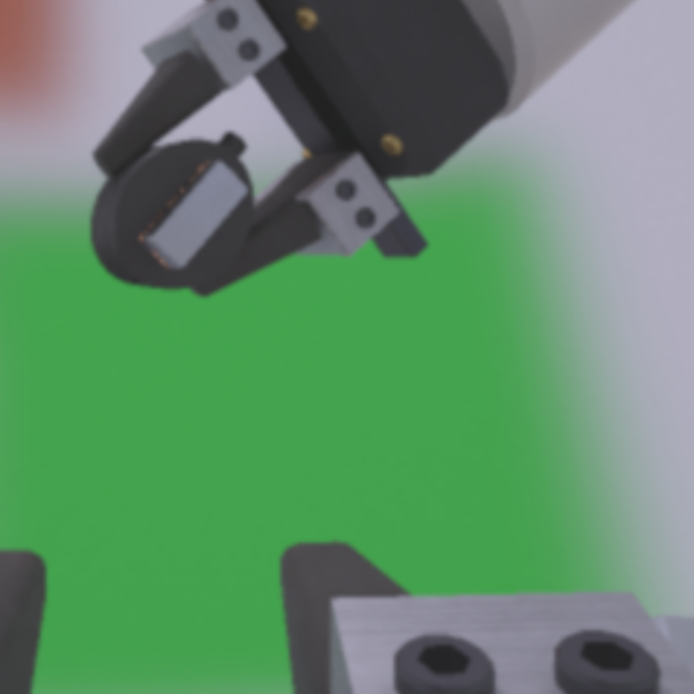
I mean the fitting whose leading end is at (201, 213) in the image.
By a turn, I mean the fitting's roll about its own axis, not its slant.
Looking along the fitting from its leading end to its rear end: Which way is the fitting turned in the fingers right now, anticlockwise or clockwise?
anticlockwise
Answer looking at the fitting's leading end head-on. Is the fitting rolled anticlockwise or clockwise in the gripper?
anticlockwise
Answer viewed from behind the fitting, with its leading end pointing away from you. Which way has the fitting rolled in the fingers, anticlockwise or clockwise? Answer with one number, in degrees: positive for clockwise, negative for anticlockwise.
+9
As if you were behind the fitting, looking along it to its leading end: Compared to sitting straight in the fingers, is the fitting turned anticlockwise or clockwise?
clockwise
